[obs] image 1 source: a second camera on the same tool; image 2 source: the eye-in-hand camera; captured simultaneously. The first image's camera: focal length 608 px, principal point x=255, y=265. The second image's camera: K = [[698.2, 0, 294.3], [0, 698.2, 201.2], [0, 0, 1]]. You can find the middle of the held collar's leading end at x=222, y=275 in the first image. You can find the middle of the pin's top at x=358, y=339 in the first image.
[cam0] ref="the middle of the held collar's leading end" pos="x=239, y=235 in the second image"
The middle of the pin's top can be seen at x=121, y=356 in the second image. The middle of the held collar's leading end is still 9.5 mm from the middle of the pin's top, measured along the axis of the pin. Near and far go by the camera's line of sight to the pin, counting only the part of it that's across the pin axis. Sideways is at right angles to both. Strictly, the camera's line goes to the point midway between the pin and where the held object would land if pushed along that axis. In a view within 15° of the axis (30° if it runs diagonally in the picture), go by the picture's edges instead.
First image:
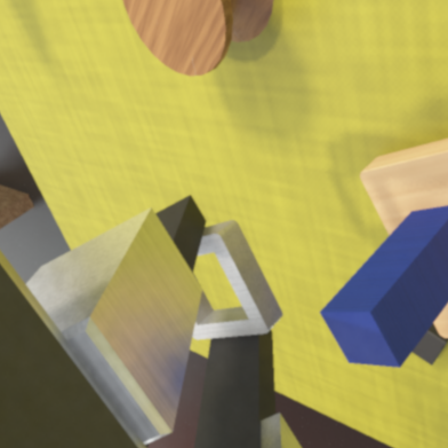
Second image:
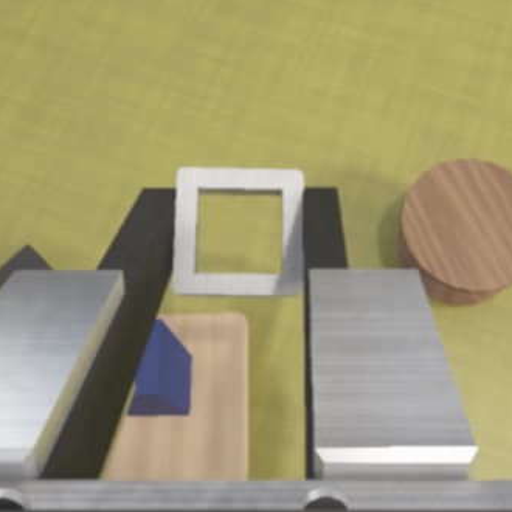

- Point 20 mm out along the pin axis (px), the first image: x=315, y=391
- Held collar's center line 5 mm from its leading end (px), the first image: x=211, y=285
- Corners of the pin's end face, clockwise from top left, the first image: x=319, y=312, x=370, y=312, x=400, y=367, x=348, y=363
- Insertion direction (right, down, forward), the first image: [0.62, -0.58, 0.53]
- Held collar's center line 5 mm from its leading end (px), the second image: x=239, y=232
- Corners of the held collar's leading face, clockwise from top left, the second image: x=180, y=175, x=300, y=177, x=300, y=297, x=176, y=296
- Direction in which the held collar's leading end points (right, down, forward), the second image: [-0.07, 0.21, 0.98]
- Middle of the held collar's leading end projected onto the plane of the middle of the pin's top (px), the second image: x=243, y=248
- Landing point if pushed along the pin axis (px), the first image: x=244, y=256
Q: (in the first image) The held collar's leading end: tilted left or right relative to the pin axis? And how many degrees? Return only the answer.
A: Left, 1 degree
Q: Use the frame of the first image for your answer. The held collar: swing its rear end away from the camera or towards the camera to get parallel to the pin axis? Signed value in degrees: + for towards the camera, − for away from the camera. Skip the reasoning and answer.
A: -11
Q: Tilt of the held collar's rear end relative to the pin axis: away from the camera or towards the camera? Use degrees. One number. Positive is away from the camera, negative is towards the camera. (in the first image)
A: -11
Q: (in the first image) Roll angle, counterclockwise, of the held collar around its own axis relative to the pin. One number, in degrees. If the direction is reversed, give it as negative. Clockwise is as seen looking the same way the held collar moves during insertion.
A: -1
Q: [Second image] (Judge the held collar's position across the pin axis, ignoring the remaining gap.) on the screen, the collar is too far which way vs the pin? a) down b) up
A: b
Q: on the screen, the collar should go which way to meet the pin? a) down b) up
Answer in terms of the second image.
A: a
